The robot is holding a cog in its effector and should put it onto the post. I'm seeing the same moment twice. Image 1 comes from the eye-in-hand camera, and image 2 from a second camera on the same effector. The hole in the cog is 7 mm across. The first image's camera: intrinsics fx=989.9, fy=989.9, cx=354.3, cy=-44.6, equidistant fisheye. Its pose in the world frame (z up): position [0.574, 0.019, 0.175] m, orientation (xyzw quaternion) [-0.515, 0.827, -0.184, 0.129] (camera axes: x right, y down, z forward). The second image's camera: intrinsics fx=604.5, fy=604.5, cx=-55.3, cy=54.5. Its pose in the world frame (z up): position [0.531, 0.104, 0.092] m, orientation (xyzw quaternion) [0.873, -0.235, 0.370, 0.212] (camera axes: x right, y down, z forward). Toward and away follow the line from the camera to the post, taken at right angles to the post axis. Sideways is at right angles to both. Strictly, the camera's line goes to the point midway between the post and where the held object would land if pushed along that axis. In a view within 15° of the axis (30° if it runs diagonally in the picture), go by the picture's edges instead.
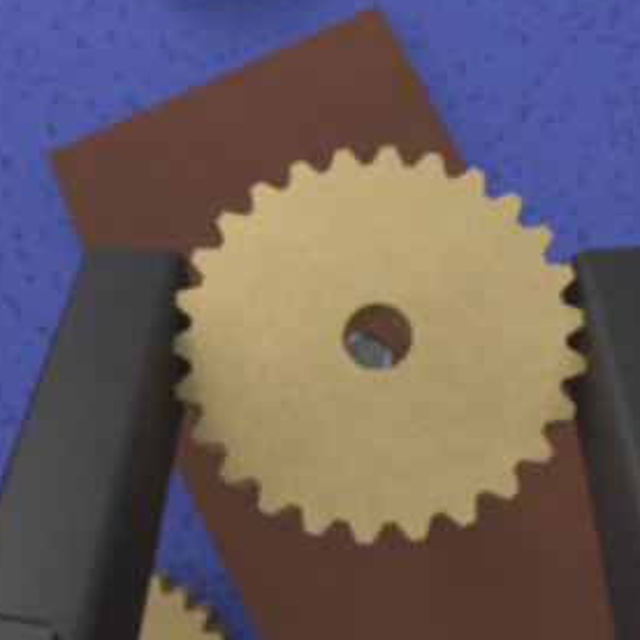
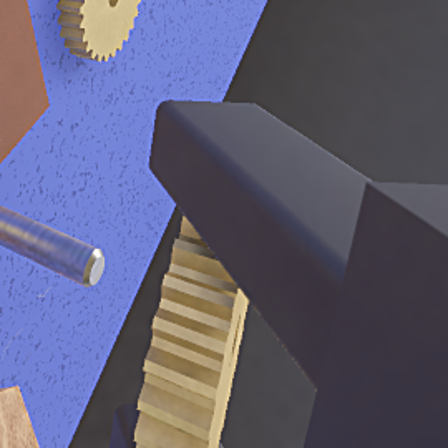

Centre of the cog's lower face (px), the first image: [379, 352]
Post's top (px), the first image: [364, 357]
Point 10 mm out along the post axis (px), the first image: [362, 353]
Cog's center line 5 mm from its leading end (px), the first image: [378, 342]
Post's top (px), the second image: [97, 270]
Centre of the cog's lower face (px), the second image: [176, 318]
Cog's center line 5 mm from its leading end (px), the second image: [213, 331]
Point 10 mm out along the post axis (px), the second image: [158, 298]
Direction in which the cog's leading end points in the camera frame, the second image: [-0.84, -0.15, 0.52]
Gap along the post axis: 13.0 mm
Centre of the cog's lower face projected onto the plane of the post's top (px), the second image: [96, 279]
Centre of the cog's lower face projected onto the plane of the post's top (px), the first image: [379, 357]
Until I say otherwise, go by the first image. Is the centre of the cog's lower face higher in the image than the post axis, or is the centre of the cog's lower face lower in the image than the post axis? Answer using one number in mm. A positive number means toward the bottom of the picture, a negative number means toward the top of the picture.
0.0
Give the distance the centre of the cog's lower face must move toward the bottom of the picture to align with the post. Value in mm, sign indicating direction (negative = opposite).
0.0
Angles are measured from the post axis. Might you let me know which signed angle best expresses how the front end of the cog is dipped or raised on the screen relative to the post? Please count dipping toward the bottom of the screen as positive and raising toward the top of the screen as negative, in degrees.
+9°
